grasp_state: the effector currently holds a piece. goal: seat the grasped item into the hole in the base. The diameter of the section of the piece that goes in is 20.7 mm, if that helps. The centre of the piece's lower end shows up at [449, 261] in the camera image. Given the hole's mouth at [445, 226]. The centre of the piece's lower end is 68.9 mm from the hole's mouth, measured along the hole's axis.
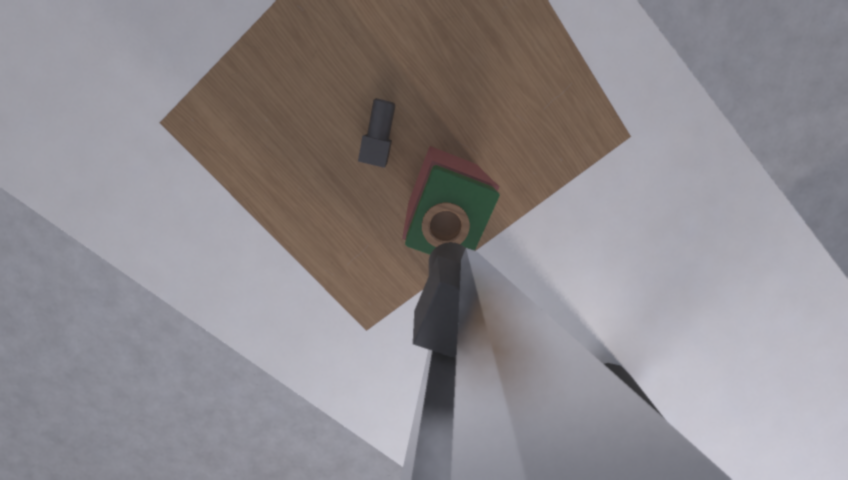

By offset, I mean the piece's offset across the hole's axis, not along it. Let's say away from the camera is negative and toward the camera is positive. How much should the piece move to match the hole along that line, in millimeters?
-3.8 mm

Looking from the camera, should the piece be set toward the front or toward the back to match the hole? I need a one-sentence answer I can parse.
It should be set toward the back.

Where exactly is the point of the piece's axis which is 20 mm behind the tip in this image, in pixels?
[452, 278]

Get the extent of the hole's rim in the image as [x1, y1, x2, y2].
[429, 211, 461, 241]

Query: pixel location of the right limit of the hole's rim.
[461, 223]

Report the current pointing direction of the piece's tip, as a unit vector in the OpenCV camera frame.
[0.00, -0.32, 0.95]

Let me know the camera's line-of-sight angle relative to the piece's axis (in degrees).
22.5 degrees

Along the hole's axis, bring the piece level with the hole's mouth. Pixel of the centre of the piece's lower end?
[442, 221]
